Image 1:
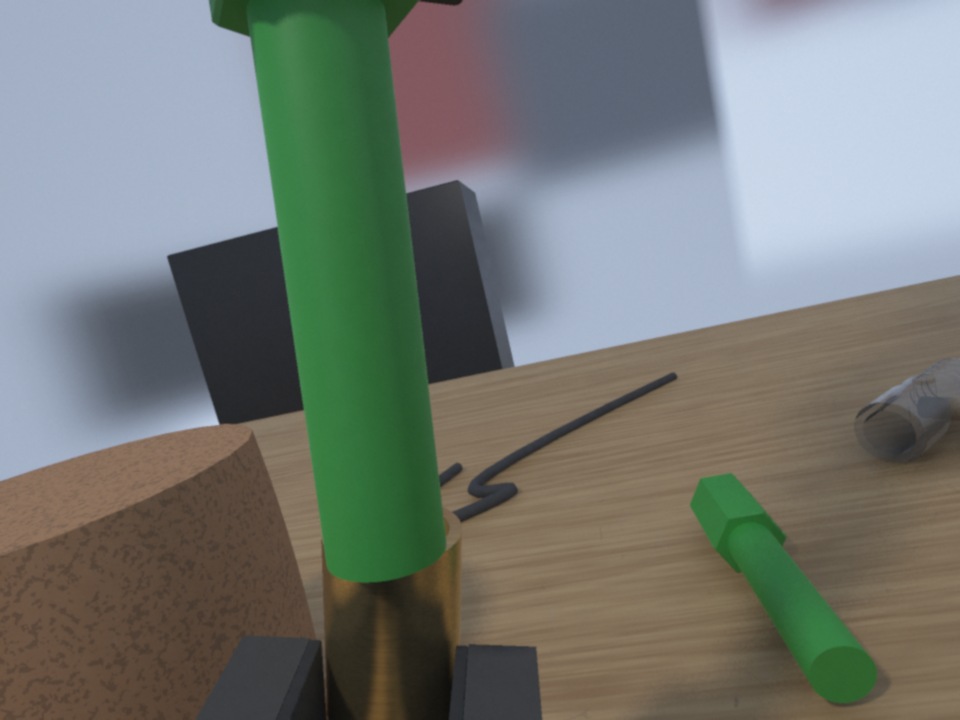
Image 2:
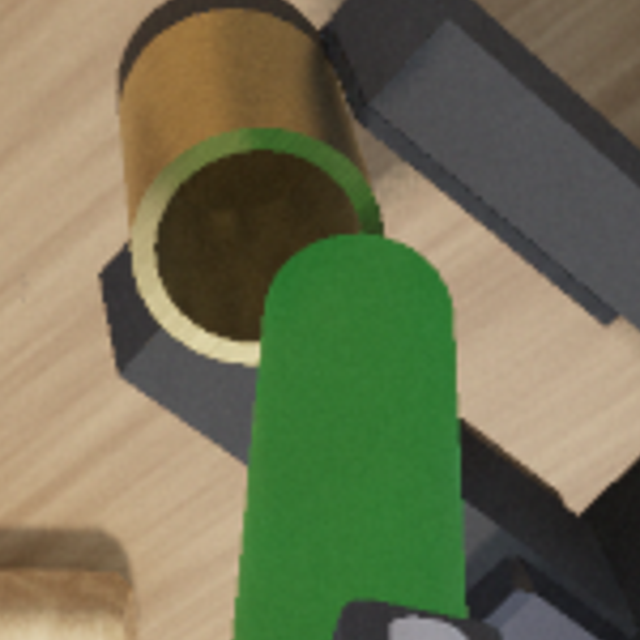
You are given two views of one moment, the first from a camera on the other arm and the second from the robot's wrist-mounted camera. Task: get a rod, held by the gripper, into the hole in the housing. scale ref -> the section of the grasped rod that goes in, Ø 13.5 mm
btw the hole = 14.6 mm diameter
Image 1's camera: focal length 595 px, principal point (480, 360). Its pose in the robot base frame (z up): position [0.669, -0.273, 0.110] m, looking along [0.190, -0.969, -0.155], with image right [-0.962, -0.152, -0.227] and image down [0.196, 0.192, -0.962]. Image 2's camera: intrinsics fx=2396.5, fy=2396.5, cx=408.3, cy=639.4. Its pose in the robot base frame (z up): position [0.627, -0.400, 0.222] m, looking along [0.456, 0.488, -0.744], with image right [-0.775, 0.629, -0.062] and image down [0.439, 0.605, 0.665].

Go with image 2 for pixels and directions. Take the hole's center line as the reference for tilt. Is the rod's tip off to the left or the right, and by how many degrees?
The right, 8°
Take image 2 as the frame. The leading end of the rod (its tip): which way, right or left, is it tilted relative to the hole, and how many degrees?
Right, 8°
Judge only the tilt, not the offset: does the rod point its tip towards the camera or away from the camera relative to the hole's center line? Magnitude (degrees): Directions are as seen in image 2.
Towards, 1°
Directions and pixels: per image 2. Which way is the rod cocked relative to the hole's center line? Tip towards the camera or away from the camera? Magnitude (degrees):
Towards, 1°
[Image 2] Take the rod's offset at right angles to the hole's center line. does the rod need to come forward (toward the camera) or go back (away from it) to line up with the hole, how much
forward, 6 mm
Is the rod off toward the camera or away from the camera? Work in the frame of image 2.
away from the camera
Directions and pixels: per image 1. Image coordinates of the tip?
(387, 551)
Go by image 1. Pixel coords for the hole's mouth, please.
(392, 528)
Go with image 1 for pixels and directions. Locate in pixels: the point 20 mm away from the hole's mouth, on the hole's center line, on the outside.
(391, 375)
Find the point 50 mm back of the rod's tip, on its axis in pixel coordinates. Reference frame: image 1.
(327, 90)
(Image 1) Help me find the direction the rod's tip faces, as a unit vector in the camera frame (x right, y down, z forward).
[0.10, 0.99, 0.13]
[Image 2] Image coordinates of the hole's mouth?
(259, 249)
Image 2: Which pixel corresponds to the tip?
(359, 320)
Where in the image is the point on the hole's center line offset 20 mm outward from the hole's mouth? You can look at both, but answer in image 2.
(285, 376)
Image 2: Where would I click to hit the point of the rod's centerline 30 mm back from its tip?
(352, 554)
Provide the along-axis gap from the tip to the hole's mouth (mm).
2 mm
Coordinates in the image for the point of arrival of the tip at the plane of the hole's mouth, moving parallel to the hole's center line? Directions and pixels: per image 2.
(356, 311)
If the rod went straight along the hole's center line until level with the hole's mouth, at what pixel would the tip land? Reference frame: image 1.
(387, 564)
